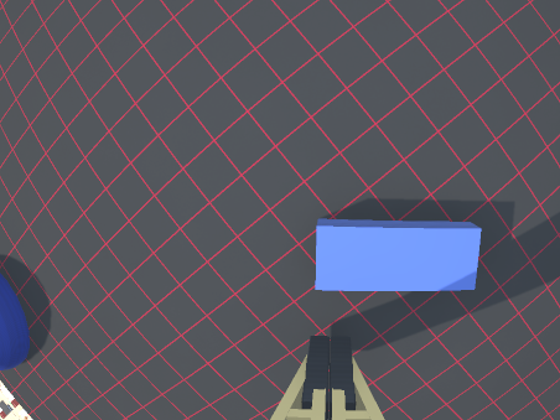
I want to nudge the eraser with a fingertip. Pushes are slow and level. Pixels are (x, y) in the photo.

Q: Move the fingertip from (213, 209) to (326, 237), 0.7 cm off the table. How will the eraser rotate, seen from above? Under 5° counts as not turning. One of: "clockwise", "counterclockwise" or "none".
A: none
